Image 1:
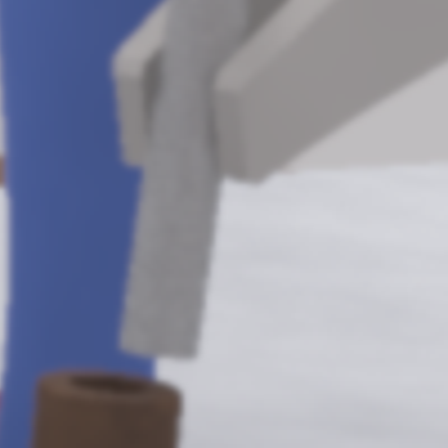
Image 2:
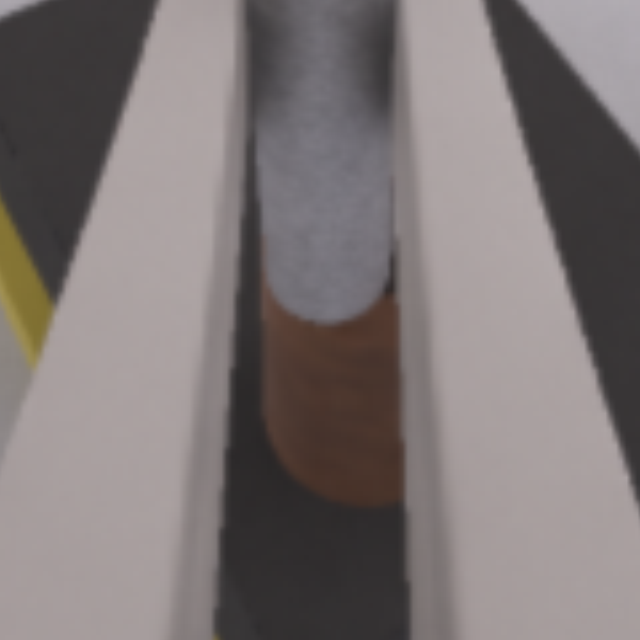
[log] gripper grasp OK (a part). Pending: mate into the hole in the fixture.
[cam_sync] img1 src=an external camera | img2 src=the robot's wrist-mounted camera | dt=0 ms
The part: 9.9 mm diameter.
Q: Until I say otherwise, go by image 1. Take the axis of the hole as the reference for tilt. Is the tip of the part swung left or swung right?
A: It's swung left.
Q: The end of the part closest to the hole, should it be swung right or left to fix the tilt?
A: It should be swung right.
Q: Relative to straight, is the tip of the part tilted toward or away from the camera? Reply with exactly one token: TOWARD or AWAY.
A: TOWARD
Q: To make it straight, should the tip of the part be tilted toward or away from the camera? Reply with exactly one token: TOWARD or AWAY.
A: AWAY
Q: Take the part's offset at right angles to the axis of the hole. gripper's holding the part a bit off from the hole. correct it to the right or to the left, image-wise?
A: to the left
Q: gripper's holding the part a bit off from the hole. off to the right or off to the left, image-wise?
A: to the right
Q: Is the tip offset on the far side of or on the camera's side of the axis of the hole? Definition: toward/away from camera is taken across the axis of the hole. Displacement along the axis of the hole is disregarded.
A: Far side
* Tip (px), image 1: [158, 351]
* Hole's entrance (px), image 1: [110, 384]
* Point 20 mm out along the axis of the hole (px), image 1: [124, 227]
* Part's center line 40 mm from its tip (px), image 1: [203, 36]
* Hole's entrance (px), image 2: [374, 236]
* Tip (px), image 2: [327, 261]
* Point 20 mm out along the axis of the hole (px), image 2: [381, 89]
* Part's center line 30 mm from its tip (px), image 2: [320, 41]
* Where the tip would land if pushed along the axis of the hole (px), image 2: [327, 291]
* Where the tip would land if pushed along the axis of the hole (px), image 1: [155, 385]
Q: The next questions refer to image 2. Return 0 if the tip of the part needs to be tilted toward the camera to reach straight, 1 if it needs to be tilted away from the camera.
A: 0
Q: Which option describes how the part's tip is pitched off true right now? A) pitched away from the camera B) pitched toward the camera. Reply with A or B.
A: A
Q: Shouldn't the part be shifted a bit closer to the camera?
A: No
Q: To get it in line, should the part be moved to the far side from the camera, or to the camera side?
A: To the far side from the camera, 4.9 mm.
